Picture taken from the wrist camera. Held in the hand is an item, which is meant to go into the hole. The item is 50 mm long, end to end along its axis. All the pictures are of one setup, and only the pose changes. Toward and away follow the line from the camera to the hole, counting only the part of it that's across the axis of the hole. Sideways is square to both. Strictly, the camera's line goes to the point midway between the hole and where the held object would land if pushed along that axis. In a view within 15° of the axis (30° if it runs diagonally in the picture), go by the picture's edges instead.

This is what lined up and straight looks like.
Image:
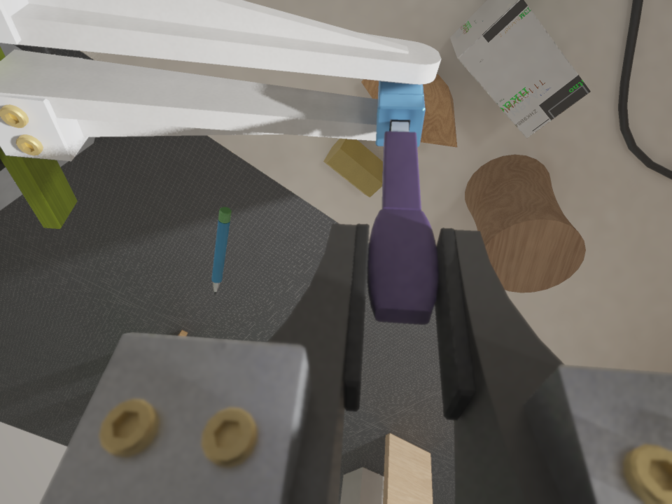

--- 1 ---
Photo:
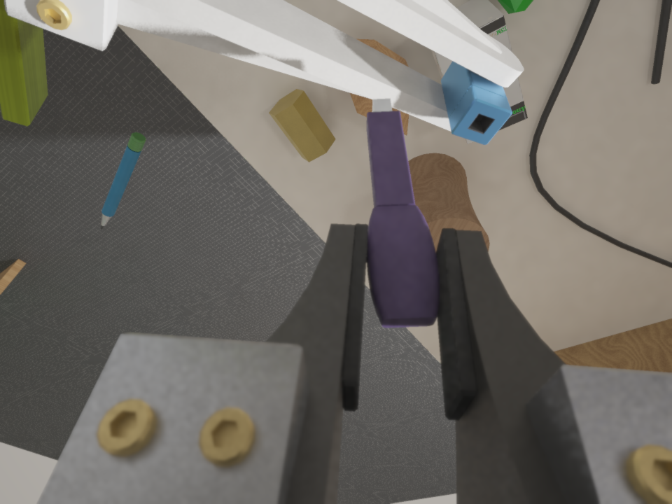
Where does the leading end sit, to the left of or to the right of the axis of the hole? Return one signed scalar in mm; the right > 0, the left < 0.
-21.1
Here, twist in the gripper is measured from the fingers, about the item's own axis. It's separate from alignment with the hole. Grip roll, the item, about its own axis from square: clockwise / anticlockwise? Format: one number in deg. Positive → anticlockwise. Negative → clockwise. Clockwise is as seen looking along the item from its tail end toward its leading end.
-1
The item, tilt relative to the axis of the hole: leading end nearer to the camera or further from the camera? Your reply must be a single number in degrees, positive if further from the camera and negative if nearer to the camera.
-7
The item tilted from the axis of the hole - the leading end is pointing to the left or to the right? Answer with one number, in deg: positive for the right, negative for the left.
-2
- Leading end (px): (381, 105)

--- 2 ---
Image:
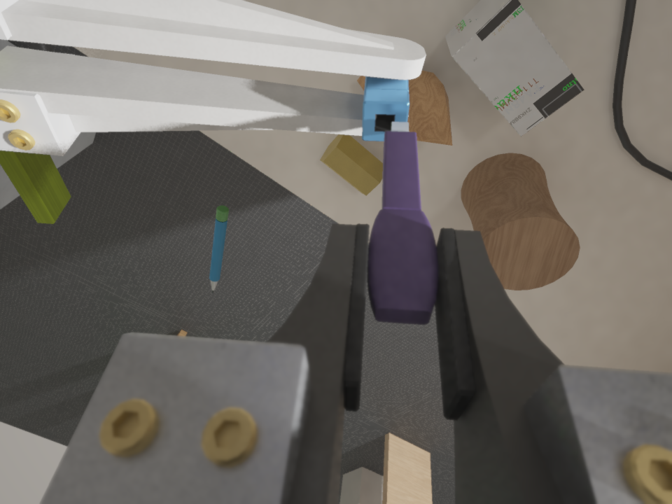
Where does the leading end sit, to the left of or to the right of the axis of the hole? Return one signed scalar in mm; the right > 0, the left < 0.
3.4
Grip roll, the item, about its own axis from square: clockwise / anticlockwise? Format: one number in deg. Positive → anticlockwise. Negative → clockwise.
0
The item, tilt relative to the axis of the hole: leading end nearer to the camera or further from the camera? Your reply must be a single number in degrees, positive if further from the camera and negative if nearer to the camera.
0
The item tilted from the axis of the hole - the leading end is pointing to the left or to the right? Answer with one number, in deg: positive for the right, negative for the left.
0
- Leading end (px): (399, 128)

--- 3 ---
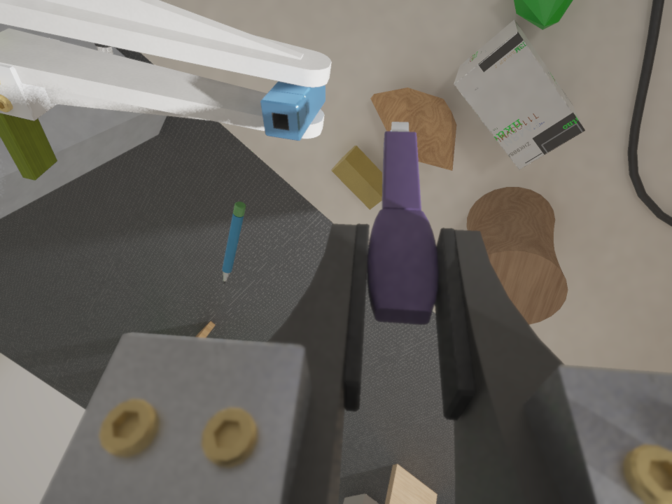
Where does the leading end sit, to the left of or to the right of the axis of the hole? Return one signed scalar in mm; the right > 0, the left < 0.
26.3
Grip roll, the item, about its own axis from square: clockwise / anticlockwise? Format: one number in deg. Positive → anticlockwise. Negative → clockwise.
0
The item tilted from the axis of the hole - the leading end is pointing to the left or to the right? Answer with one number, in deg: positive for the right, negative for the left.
-11
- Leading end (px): (399, 128)
